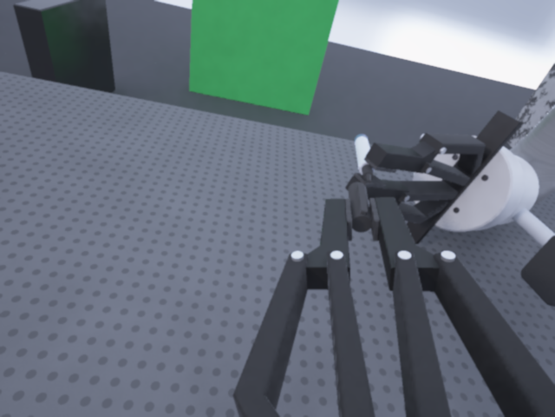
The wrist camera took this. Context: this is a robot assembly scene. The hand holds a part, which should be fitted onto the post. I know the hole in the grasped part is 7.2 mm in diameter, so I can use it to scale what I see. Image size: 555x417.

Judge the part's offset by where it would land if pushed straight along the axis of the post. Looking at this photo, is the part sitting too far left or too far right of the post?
It's sitting too far left.
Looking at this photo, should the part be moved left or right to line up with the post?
It should be moved right.
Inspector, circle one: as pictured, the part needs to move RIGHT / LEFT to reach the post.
Right
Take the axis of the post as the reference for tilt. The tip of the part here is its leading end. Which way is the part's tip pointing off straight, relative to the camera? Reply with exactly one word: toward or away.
toward
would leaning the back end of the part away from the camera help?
no
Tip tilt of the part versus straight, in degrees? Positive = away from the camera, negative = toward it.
-5°
